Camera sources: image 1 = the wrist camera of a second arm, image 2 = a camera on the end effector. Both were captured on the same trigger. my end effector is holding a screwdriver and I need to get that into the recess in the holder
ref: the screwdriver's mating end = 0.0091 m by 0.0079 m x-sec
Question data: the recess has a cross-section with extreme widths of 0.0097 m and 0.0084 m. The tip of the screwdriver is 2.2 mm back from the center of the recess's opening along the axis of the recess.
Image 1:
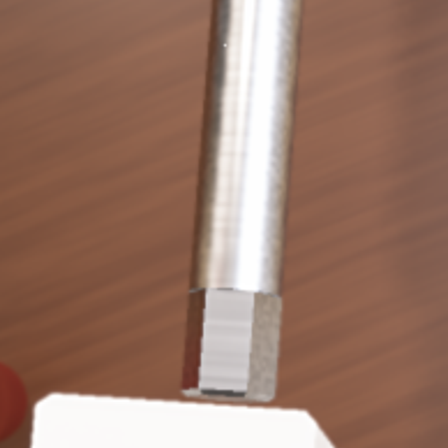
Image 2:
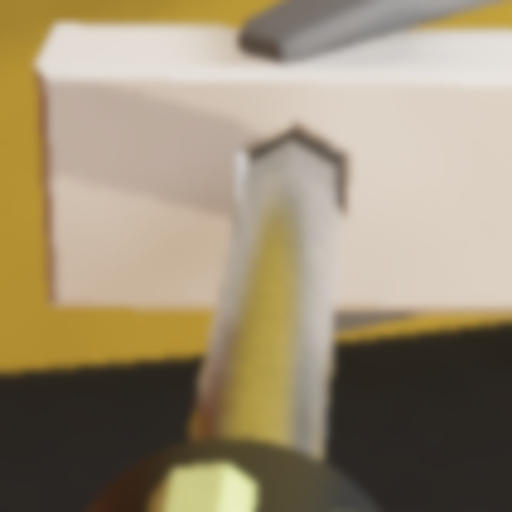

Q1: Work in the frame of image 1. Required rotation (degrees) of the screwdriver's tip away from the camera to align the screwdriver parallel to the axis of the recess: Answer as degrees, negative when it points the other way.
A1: 0
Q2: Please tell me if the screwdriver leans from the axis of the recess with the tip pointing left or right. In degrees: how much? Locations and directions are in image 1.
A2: 0 degrees
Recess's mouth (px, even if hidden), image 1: (225,422)
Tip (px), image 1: (227,399)
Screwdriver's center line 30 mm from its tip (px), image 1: (250,94)
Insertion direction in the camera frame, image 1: [-0.07, 0.99, -0.08]
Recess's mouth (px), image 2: (292,183)
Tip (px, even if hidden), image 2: (291,190)
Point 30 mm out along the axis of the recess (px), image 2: (277,290)
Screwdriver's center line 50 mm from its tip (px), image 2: (264,389)
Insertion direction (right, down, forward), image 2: [0.01, -0.50, 0.87]
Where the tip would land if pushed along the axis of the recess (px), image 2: (292,183)
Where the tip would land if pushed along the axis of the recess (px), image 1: (225,422)
